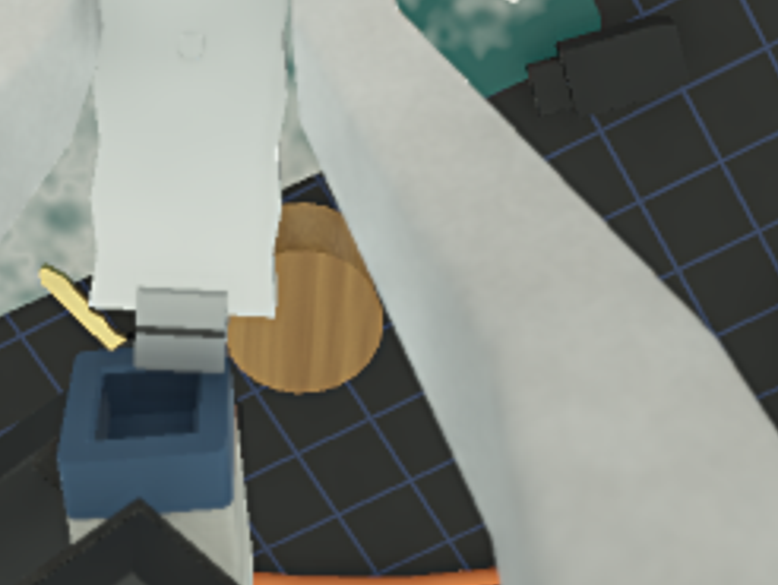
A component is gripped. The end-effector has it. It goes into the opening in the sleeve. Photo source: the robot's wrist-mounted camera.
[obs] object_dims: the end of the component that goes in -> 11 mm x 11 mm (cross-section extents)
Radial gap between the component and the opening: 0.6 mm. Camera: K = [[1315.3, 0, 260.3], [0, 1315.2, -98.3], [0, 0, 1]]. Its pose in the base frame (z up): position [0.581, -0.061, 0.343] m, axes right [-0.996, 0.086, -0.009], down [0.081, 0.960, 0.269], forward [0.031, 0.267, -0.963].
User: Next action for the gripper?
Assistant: Tilt the component's tail end 9 degrees to the left and 6 degrees toward the viewer, pivoting on its tip. Move the component 5.3 mm to the left and 3.5 mm toward the viewer. Then guide it straight in.

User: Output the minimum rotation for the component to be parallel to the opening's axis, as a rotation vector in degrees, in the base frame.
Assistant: [-8, 1, 8]

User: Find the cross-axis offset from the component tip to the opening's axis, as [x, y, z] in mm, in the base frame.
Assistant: [4.7, 0.3, 4.3]

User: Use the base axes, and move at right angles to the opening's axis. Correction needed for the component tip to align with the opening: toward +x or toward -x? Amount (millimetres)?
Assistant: +x, 4.7 mm

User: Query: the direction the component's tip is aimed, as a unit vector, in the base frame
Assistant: [0.13, 0.99, 0.06]

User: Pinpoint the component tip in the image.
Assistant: (182, 348)

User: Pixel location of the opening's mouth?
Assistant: (146, 398)

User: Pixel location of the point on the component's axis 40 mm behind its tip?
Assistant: (194, 45)

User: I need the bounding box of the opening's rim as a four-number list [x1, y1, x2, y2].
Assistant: [93, 362, 196, 437]

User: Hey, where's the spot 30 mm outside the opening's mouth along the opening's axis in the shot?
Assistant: (117, 189)

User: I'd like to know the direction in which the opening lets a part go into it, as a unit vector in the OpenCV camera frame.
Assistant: [0.09, 0.94, 0.33]

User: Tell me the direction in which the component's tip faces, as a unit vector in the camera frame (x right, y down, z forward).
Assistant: [-0.05, 0.98, 0.21]

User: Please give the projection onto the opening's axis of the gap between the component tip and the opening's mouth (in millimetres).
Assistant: 3.8 mm

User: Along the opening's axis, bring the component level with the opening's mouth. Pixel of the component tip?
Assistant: (186, 372)
